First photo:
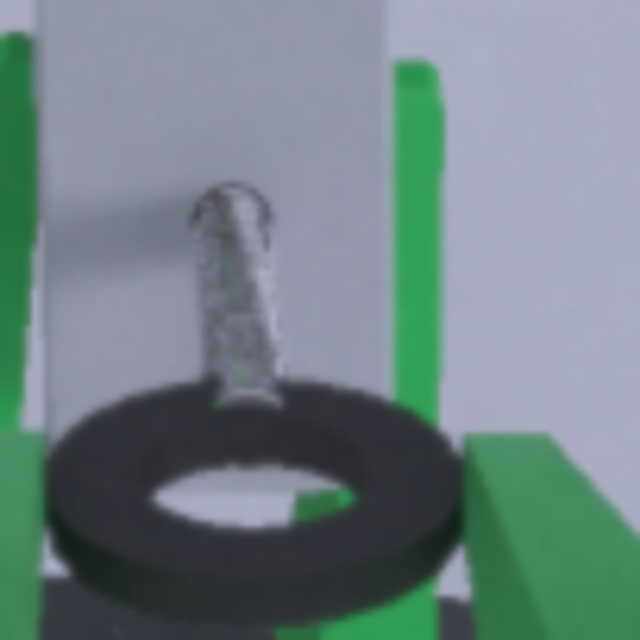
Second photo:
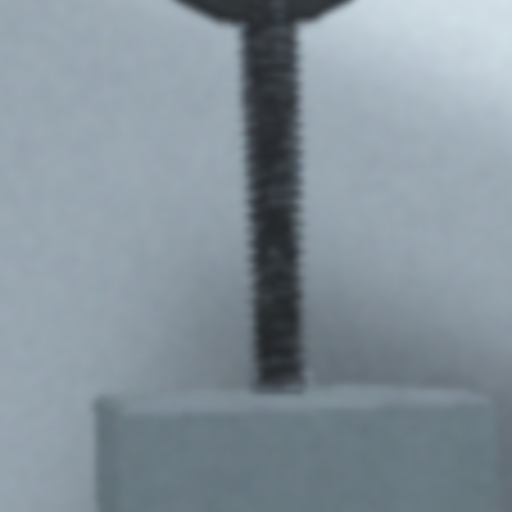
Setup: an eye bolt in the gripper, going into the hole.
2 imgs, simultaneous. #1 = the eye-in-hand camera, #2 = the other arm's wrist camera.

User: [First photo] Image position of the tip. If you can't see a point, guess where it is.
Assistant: (231, 222)
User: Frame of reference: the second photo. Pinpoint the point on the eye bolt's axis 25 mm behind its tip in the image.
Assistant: (269, 51)
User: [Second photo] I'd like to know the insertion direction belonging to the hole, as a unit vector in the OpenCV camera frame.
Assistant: [0.03, 1.00, -0.09]
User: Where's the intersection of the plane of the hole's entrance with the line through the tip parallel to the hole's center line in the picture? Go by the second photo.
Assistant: (280, 393)
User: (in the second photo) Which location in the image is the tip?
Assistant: (280, 390)
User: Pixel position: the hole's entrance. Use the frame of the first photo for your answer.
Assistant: (232, 221)
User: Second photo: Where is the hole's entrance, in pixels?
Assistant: (280, 393)
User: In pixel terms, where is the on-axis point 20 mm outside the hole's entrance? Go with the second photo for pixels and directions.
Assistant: (271, 120)
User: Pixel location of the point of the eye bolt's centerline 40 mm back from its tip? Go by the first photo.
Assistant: (255, 514)
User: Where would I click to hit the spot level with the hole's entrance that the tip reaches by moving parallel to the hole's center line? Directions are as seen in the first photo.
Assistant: (231, 221)
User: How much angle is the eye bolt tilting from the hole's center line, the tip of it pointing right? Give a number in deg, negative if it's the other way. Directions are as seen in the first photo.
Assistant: 0
